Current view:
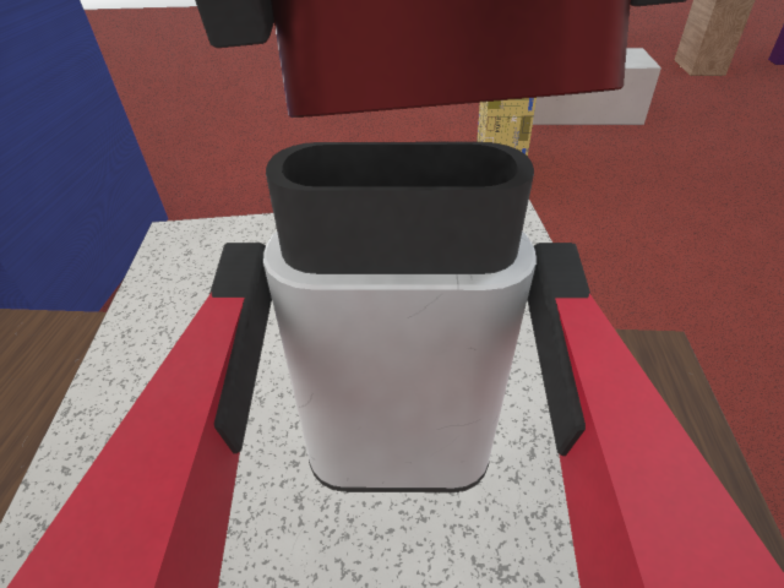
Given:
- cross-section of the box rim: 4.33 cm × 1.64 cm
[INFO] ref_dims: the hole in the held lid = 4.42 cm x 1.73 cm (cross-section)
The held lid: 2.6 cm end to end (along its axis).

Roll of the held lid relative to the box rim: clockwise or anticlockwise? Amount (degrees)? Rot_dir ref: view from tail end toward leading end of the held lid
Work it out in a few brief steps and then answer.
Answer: Across its leading end, its midline runs from (295, 116) to (620, 88)
Matched to the box rim, that would run from (287, 117) to (611, 89)
So it's rolled about 10° clockwise
=> 10° clockwise

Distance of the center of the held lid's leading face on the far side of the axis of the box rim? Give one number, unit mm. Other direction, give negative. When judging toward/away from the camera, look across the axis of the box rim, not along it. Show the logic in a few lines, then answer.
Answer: Leading end at (446, 103), box rim at (399, 164)
Gap along the axis ≈ 10.5 mm
Pushed straight on, it lands at (442, 169)
Its miss has a component of 4.4 px nearer to the camera
Scale that way ≈ 2.98 px/mm
Offset = 4.4 / 2.98 = 1.5 mm
=> -1.5

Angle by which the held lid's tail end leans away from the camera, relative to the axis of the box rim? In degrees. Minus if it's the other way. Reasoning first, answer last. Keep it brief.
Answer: If it were straight, the held lid would be seen about 69° from end-on
It's seen about 89° from end-on
Its tail end leans 89 - 69 = 20° further from the camera, so its leading end points nearer to the camera
=> +20
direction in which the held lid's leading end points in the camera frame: [0.08, 0.93, 0.36]
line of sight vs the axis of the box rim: 62°
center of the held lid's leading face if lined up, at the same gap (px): (399, 99)
